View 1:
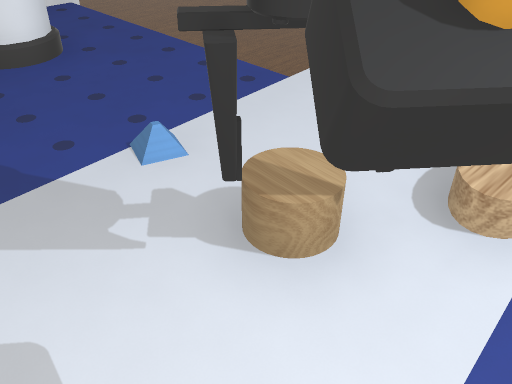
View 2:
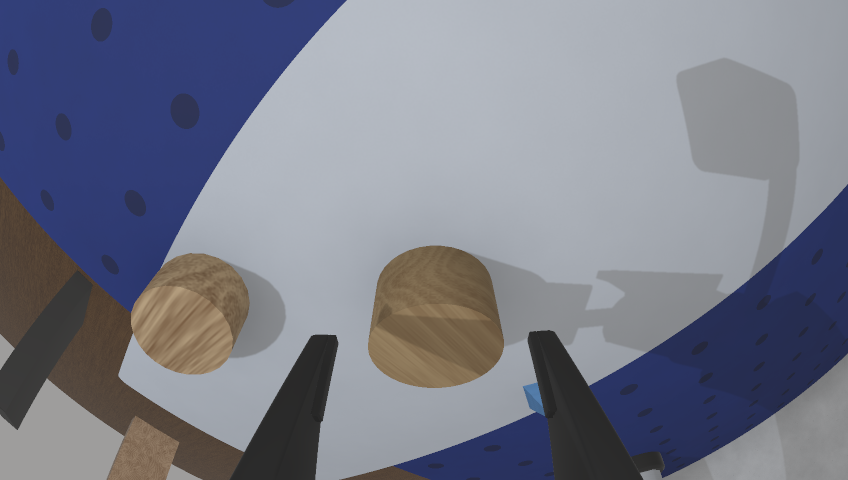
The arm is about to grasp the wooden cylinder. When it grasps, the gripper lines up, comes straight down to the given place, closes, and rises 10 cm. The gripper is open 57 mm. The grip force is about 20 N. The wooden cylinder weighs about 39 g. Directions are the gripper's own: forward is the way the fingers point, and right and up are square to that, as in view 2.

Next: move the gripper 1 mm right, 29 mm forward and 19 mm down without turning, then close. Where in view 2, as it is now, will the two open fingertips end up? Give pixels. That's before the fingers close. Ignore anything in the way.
(362, 313) and (508, 310)

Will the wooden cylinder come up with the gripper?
Yes
